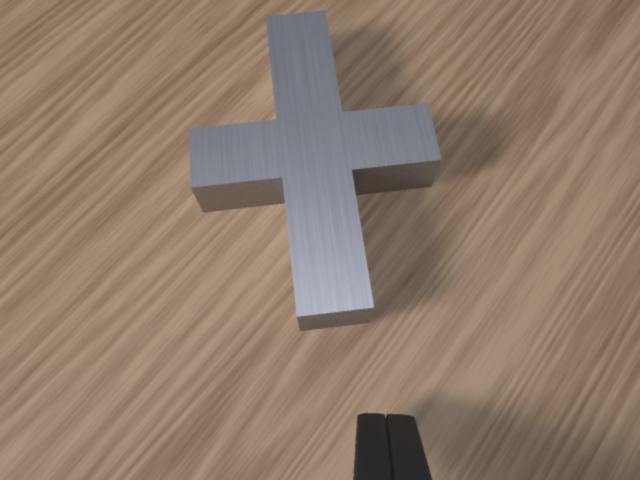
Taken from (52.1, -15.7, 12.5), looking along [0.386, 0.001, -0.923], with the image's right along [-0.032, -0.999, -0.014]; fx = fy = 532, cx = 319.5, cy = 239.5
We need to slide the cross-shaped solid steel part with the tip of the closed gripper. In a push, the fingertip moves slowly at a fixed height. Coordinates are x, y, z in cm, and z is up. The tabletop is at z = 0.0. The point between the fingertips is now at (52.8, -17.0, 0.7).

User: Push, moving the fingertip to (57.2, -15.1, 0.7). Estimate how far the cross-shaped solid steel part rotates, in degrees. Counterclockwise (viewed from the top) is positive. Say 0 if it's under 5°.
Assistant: -13

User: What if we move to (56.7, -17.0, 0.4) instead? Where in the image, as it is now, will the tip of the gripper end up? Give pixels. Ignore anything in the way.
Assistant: (371, 252)
